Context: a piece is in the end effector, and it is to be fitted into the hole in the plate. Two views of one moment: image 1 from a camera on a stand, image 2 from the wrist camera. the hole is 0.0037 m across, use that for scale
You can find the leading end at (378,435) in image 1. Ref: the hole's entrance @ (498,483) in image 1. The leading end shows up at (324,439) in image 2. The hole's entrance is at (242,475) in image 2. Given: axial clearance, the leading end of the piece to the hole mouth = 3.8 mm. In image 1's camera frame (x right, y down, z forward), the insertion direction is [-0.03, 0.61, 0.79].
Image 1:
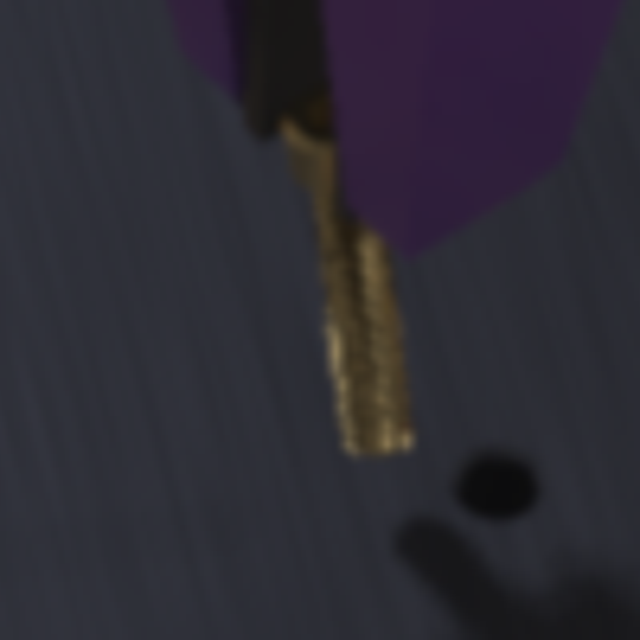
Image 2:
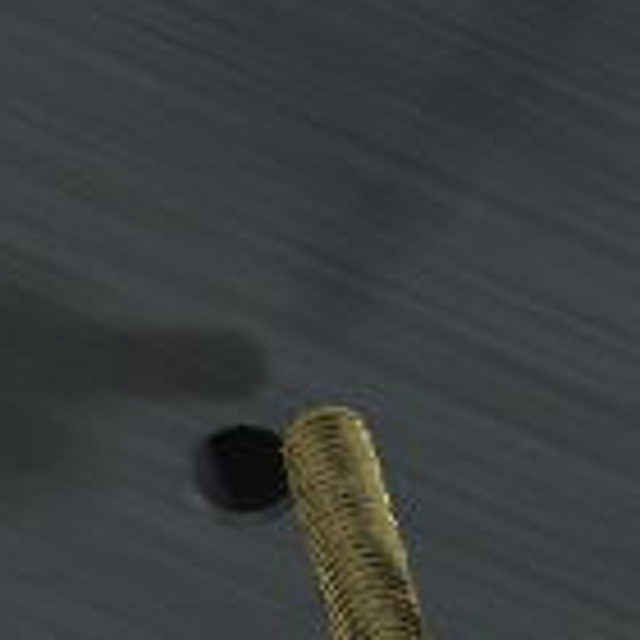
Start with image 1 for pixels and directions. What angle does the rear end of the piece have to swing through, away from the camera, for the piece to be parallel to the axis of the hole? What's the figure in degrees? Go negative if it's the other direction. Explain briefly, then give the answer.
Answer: Leading end at (378,435)
10 mm back along its center line: (356,259)
If it were straight, that would be at (382,284)
The difference has a component of 27.3 px away from the camera
At about 18.08 px/mm, that's 27.3 / 18.08 = 1.5 mm
Its rear end leans asin(1.5 / 10) = 9° that way, so its leading end points toward the camera
=> -9
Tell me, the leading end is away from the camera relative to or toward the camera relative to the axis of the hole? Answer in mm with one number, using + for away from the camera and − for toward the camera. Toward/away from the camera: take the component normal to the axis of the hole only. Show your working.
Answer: Image 1: leading end at (378,435), hole at (498,483)
Image 2: leading end at (324,439), hole at (242,475)
Let g be the gap along the axis, d the offset away from image 1's camera, and s the offset to the right in image 1
s ≈ -5.2 mm
In image 1 it looks 1.9 mm out along the axis: 0.63 g + 0.78 d + 0.01 s = 1.9
In image 2 it looks 2.7 mm across the axis (right is positive): 0.79 d - 0.61 s = 2.7
Solving: g = 3.8 mm, d = -0.6 mm
=> -0.6
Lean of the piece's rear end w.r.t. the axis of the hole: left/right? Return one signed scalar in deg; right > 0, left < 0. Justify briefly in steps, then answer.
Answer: Leading end at (378,435)
10 mm back along its center line: (356,259)
If it were straight, that would be at (382,284)
The difference has a component of 27.2 px left
At about 23.72 px/mm, that's 27.2 / 23.72 = 1.1 mm
Its rear end leans asin(1.1 / 10) = 6° that way, so its leading end points right
=> -6
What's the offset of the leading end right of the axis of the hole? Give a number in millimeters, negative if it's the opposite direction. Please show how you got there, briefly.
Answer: Leading end at (378,435), hole at (498,483)
Gap along the axis ≈ 3.8 mm
Pushed straight in, it lands at (377,491)
Its miss has a component of 120.2 px left
Scale that way ≈ 23.07 px/mm
Offset = 120.2 / 23.07 = 5.2 mm
=> -5.2
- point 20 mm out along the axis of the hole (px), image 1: (510,181)
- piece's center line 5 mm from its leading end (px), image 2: (350,533)
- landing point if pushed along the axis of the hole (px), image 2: (327,370)
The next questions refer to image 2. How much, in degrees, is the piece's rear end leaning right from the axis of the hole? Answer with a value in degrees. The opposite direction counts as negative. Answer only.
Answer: 11
